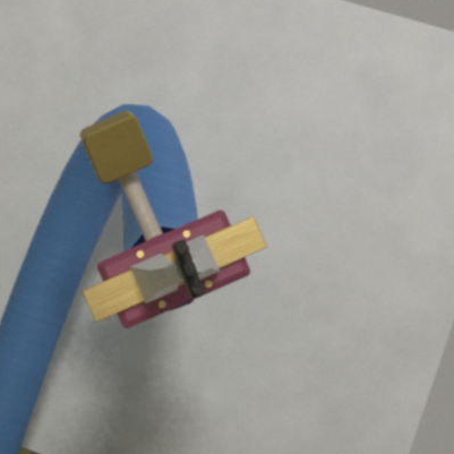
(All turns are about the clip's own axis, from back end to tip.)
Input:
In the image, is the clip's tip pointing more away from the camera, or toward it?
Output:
Toward
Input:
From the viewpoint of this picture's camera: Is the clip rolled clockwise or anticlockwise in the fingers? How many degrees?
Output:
Clockwise, 4°
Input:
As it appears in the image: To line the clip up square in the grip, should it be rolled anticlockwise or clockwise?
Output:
Anticlockwise
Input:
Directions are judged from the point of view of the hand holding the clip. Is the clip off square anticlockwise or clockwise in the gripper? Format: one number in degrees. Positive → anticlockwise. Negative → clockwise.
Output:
4
